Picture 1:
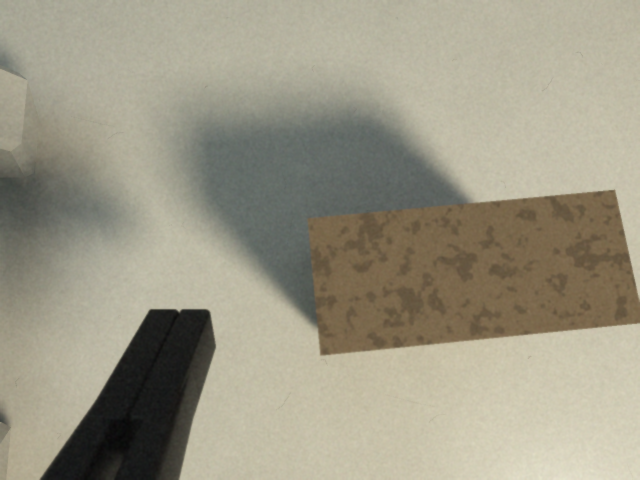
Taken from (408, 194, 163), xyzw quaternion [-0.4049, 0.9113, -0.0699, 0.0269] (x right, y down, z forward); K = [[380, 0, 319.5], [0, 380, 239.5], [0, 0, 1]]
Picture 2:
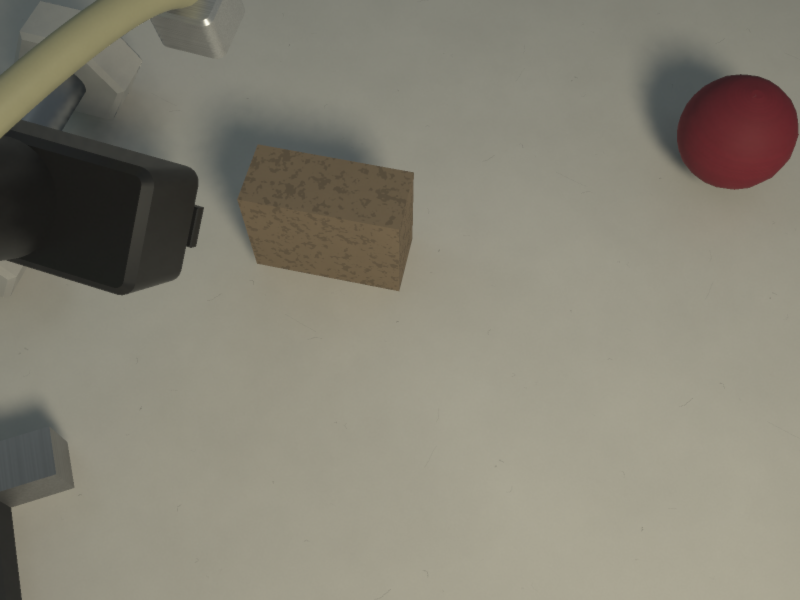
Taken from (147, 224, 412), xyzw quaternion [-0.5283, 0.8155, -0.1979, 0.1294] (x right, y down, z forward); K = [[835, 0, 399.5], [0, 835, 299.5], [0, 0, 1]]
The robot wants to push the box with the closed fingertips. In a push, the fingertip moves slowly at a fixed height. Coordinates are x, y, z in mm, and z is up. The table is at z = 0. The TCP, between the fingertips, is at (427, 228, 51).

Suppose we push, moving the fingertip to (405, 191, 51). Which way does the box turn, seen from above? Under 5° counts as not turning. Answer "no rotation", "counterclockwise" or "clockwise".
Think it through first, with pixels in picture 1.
The push goes from (183, 328) to (332, 299).
In picture 1, it goes mostly right.
The center of mass is at (434, 276). Projected to the push's height, it's at (454, 273).
The push's line passes through the center of mass.
Pushing right, through the center of mass, slides it with almost no turn.
Answer: no rotation

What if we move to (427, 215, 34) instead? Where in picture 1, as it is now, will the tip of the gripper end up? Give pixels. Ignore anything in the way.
(232, 297)

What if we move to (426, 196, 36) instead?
(275, 260)

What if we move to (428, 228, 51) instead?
(182, 327)
